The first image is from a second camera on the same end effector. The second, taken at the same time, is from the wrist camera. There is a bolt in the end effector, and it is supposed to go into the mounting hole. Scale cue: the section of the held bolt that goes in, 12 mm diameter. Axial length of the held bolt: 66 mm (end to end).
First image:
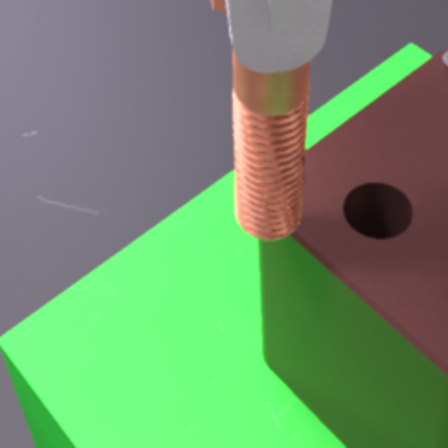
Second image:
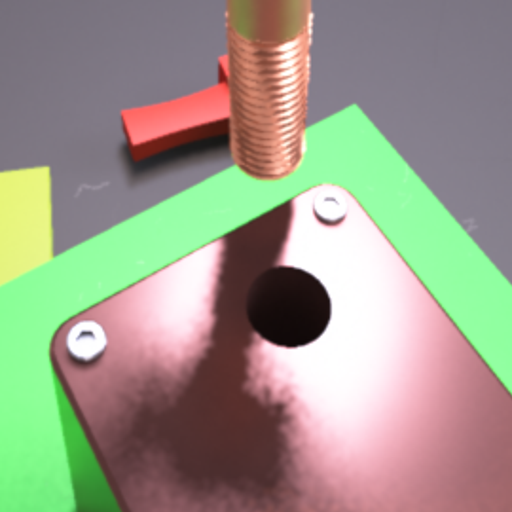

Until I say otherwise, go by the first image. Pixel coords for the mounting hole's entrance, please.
(377, 210)
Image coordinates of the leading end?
(268, 213)
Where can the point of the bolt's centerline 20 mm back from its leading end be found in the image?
(270, 140)
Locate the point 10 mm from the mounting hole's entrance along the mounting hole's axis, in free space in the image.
(380, 175)
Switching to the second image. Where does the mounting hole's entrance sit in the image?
(289, 305)
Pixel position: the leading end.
(267, 150)
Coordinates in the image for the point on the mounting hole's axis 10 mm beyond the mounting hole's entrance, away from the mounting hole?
(293, 270)
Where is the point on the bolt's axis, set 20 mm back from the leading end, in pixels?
(268, 71)
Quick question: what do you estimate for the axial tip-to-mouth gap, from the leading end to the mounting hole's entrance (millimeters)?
8
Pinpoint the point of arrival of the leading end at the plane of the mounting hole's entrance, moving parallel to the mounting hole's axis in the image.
(265, 181)
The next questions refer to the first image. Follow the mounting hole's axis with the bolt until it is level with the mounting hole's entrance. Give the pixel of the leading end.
(269, 242)
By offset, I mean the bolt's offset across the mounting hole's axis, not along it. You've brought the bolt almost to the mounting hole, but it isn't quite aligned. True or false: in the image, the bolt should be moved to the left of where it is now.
False
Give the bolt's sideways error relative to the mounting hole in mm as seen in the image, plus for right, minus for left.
-20 mm
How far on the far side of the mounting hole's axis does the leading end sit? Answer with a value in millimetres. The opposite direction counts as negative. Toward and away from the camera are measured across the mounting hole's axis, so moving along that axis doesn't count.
-9
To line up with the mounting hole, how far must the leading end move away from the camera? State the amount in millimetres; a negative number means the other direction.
9
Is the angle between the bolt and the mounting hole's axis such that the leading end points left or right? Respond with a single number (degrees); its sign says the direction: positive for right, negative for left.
-1.8
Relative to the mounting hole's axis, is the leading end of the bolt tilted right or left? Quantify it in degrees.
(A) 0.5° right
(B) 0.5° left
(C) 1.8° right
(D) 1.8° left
D
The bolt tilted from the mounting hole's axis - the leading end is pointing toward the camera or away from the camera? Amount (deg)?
1.9° away
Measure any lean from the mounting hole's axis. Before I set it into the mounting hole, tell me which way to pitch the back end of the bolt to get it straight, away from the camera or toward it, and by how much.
Away from the camera by 1.9°
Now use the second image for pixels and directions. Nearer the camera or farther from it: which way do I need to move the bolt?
Nearer the camera.
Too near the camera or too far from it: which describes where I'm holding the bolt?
Too far from it.
